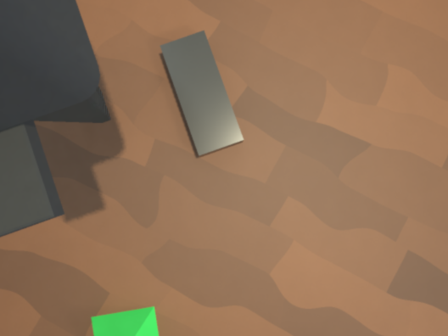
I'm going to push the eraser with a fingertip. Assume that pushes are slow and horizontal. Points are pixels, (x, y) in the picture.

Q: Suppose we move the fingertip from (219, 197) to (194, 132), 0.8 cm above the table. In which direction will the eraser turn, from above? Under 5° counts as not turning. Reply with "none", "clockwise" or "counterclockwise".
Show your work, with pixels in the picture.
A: In the picture, it goes mostly up.
The center of mass is at (202, 95).
The push's line passes left of the center of mass.
Pushing up, left of the center of mass, turns it clockwise.
Answer: clockwise
